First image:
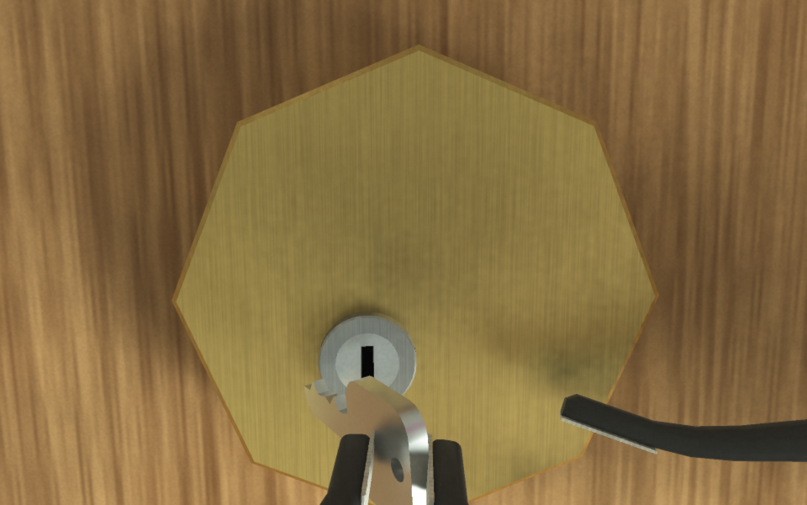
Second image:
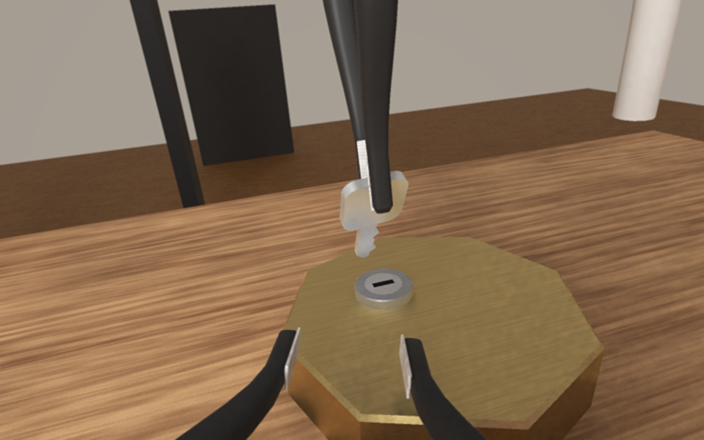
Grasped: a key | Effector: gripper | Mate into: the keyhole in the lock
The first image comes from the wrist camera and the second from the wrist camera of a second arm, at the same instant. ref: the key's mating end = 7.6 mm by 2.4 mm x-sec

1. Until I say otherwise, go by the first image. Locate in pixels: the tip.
[310, 389]
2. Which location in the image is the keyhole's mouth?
[367, 364]
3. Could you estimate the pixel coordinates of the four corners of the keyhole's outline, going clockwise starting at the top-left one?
[360, 346], [373, 345], [374, 381], [361, 381]
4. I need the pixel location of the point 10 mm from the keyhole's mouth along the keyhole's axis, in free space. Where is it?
[366, 380]
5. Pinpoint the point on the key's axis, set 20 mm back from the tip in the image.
[354, 425]
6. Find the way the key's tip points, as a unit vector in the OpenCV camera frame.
[-0.52, -0.15, 0.84]
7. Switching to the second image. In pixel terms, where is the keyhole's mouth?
[383, 283]
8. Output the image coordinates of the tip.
[364, 254]
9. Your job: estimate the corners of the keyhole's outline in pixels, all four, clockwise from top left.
[371, 283], [392, 279], [395, 283], [374, 287]
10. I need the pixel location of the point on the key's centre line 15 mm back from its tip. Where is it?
[368, 231]
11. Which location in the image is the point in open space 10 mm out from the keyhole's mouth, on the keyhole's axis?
[382, 259]
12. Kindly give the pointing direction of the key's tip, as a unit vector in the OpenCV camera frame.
[-0.06, 0.60, 0.80]
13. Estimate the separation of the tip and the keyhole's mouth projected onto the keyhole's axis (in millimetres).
6.5
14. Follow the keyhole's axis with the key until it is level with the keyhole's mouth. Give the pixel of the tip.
[365, 269]
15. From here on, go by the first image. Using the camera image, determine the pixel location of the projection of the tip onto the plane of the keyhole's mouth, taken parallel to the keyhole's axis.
[313, 378]
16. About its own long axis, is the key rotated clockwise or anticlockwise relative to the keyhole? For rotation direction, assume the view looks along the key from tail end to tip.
Anticlockwise
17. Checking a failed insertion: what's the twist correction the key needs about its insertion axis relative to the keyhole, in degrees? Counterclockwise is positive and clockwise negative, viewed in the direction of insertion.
-5°
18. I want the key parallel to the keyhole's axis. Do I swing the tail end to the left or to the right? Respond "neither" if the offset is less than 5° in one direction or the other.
Left
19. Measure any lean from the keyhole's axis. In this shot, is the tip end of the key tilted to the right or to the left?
It's tilted to the left.
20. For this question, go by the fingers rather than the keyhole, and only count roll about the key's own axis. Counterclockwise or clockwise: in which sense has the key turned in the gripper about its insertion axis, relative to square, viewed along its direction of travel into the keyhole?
Counterclockwise
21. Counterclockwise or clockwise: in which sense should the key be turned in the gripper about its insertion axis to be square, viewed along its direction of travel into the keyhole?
Clockwise
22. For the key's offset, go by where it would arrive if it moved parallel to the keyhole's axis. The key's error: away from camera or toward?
Away from the camera.
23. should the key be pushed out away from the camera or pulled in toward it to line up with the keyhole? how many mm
pulled in toward the camera, 5.0 mm
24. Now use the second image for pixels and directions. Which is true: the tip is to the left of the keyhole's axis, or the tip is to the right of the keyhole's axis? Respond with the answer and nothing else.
Left
